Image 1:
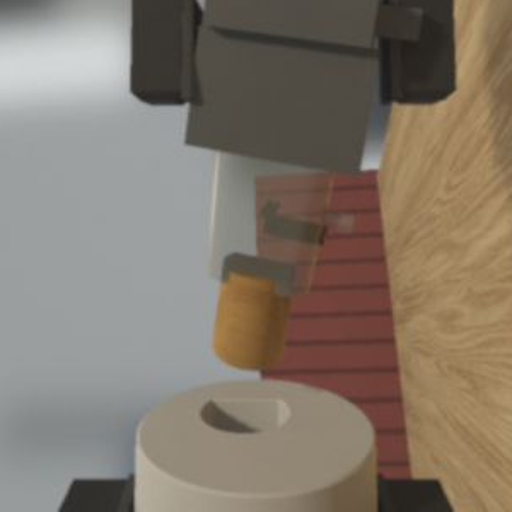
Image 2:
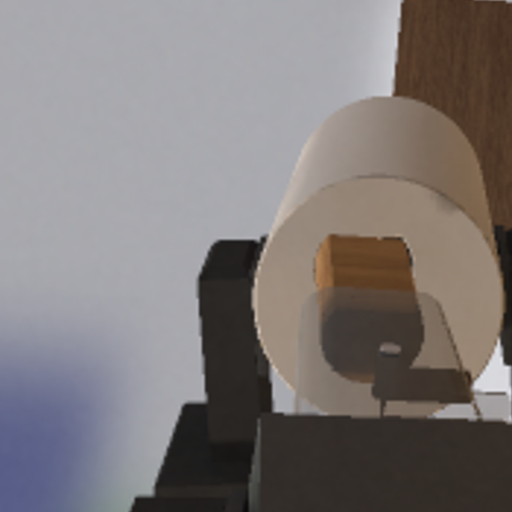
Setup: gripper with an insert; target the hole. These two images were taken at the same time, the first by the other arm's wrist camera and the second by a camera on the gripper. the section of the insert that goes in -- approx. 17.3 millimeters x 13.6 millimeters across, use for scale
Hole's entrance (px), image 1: (245, 411)
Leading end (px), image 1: (247, 350)
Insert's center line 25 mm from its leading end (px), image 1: (261, 250)
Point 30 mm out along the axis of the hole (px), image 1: (245, 274)
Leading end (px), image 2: (361, 259)
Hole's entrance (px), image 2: (364, 269)
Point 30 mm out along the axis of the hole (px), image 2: (354, 347)
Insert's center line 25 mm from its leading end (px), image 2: (375, 352)
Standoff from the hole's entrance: 11 mm
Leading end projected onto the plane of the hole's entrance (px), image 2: (364, 235)
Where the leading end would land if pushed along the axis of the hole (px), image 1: (247, 398)
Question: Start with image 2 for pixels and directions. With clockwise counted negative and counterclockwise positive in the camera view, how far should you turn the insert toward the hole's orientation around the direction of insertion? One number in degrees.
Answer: +12°
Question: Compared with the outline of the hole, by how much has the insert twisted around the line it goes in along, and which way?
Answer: Clockwise, 12°.
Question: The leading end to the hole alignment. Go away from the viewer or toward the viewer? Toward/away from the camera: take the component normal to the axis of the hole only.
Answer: Away
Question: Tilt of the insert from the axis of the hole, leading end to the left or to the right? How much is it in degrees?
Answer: Left, 10 degrees
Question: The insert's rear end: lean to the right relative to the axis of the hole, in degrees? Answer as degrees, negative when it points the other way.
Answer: +10
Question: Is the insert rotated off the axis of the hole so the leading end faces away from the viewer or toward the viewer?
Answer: Toward
